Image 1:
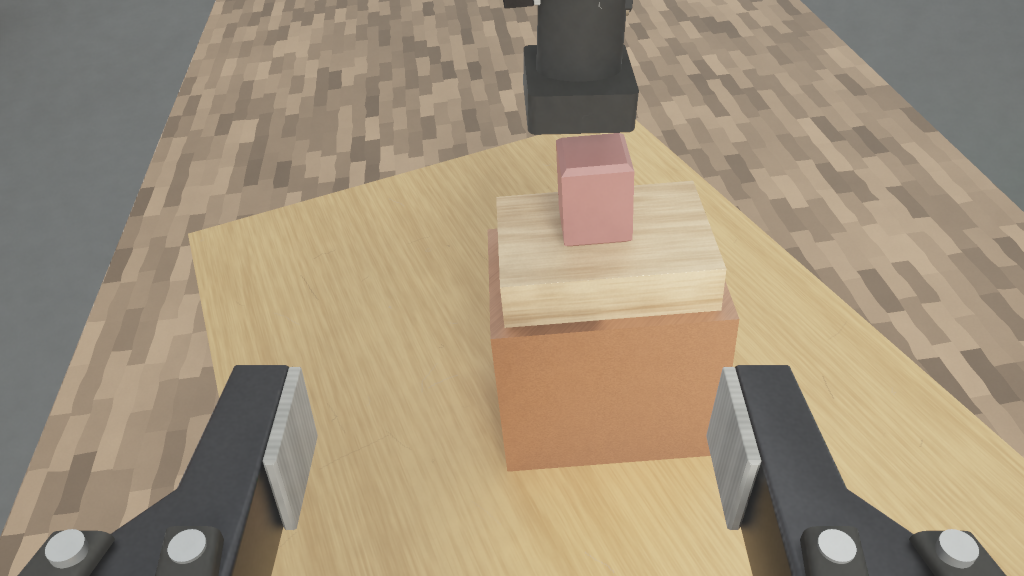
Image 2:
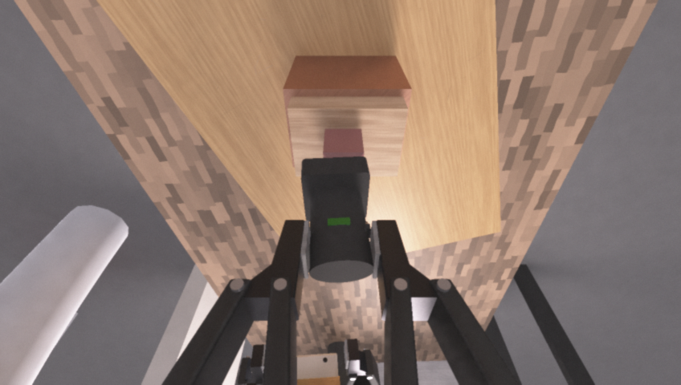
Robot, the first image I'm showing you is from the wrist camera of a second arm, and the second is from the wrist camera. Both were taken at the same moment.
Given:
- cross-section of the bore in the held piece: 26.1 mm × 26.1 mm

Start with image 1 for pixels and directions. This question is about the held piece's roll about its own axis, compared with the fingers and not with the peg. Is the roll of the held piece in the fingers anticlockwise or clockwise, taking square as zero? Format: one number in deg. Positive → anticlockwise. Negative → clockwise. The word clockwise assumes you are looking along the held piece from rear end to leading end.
0
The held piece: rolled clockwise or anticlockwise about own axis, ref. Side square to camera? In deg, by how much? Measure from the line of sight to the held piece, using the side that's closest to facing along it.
anticlockwise, 7°
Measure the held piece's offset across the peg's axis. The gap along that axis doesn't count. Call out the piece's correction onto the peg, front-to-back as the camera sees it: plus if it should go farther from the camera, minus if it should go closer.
-3.2 mm
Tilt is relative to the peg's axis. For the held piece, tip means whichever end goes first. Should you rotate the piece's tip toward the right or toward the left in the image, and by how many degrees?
Toward the right, 4°
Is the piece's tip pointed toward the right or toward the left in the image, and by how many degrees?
Toward the left, 4°
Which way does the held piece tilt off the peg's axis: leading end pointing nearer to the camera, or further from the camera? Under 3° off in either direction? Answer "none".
none
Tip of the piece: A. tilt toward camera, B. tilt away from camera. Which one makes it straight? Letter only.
A
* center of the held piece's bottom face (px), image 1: (576, 106)
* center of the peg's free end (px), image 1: (593, 150)
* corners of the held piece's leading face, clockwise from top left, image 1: (522, 82), (621, 79), (635, 132), (528, 135)
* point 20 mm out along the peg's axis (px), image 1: (593, 96)
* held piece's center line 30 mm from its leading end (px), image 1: (581, 20)
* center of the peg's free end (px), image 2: (343, 171)
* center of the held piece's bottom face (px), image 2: (334, 181)
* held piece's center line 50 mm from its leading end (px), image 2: (340, 256)
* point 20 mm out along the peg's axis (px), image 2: (343, 192)
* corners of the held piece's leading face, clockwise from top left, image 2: (301, 158), (366, 155), (363, 201), (306, 204)
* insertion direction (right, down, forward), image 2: [0.00, -0.65, 0.76]
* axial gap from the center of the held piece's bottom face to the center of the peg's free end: 15.1 mm
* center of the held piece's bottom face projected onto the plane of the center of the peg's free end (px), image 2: (335, 166)
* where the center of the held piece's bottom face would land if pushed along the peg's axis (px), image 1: (577, 145)
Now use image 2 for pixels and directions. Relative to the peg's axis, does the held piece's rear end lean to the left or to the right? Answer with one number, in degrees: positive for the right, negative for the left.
4
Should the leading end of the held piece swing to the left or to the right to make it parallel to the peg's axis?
right
